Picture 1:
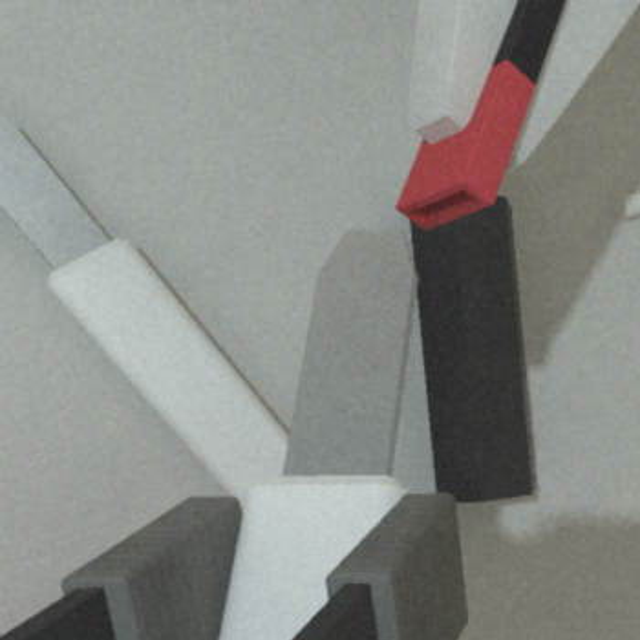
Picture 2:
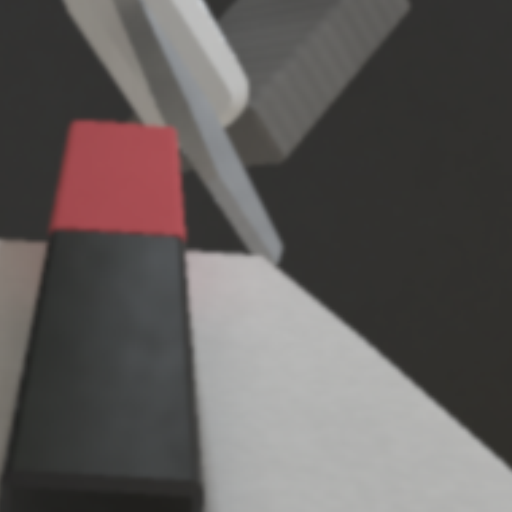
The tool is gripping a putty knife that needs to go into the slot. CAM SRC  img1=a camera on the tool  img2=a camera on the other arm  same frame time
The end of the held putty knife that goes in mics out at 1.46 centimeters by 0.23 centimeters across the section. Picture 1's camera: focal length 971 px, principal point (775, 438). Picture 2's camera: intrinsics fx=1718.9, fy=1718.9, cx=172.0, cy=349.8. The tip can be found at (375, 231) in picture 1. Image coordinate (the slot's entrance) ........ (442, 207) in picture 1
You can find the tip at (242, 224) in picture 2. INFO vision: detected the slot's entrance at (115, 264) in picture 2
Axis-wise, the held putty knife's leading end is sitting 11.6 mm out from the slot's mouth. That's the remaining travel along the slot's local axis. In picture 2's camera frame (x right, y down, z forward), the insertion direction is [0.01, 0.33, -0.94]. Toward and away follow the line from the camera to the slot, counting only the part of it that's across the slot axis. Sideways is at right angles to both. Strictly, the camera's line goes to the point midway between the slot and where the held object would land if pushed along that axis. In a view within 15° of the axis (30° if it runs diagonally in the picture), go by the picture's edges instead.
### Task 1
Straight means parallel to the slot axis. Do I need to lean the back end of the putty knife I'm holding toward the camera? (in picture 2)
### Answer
No.

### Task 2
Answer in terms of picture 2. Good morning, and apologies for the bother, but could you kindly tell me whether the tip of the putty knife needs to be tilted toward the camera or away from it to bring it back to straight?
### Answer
Toward

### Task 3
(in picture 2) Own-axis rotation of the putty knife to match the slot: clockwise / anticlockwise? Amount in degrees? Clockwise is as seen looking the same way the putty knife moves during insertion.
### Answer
Anticlockwise, 36°

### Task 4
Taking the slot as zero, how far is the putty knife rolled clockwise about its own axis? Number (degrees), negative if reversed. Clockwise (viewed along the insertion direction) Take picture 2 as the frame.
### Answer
+36

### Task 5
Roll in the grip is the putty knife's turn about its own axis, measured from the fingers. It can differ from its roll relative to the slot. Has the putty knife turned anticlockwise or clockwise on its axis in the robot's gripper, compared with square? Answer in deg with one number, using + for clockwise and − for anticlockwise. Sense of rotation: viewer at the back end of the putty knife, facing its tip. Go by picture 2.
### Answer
0

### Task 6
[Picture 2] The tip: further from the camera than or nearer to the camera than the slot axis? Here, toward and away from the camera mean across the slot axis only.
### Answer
Further

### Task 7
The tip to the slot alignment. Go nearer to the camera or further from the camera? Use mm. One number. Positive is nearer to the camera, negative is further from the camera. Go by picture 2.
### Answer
+1

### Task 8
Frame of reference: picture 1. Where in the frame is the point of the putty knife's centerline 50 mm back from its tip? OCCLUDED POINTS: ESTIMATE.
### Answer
(328, 534)

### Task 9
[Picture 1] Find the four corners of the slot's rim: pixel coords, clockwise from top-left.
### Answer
(407, 212), (463, 189), (479, 201), (423, 223)

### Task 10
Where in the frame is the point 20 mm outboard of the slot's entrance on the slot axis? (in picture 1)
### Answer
(405, 306)

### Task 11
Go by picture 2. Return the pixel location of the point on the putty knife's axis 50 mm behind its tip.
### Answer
(149, 25)

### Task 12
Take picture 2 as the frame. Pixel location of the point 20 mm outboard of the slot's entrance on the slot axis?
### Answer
(119, 191)

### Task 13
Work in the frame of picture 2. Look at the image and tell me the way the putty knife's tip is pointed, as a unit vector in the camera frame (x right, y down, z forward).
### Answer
[0.15, 0.46, -0.88]

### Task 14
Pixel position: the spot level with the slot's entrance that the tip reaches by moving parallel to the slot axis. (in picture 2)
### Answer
(251, 269)

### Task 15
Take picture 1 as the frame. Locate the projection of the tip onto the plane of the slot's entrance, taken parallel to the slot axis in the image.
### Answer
(399, 174)

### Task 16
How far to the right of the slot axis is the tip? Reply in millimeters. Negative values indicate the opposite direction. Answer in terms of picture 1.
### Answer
-8

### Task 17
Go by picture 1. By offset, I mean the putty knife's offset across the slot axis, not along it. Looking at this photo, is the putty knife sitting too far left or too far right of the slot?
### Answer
It's sitting too far left.
